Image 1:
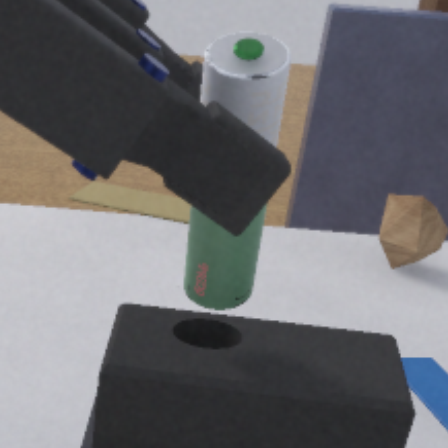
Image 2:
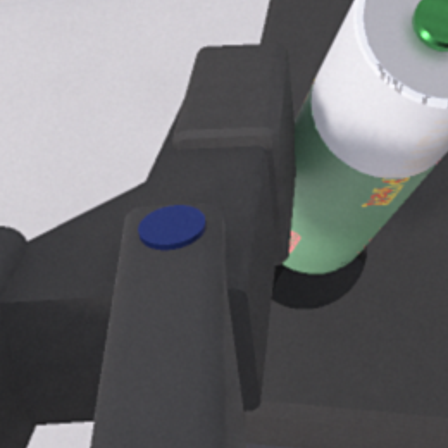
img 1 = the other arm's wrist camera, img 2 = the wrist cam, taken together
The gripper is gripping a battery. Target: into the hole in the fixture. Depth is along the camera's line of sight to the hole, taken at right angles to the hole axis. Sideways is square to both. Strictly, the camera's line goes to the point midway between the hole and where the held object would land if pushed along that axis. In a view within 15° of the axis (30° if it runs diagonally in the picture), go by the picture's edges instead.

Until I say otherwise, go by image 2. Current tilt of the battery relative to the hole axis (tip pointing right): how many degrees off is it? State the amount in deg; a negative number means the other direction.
-16
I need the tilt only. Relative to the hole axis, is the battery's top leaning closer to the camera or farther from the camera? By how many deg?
11° closer
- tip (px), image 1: (217, 287)
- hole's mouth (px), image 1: (207, 333)
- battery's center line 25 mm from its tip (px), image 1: (231, 183)
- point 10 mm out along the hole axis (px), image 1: (214, 289)
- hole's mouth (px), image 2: (308, 252)
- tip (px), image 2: (313, 216)
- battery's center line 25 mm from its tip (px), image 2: (364, 139)
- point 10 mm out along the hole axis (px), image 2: (298, 222)
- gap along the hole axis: 11.1 mm
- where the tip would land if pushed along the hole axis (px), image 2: (323, 249)
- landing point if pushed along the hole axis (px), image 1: (209, 337)
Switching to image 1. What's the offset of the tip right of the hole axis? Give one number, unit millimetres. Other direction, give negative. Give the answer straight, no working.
0.6
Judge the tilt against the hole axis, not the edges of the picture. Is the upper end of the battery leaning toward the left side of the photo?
Yes
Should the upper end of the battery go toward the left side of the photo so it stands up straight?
No
